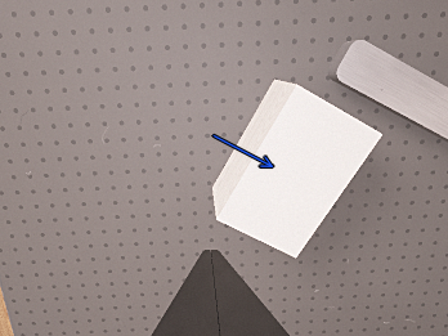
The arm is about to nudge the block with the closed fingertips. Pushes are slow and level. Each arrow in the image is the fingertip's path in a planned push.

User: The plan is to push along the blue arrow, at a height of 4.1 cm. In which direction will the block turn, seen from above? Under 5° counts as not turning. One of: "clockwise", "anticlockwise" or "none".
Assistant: none

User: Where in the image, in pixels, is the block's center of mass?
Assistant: (284, 165)

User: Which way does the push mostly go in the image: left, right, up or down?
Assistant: right

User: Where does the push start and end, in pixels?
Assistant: From (213, 135) to (271, 166)
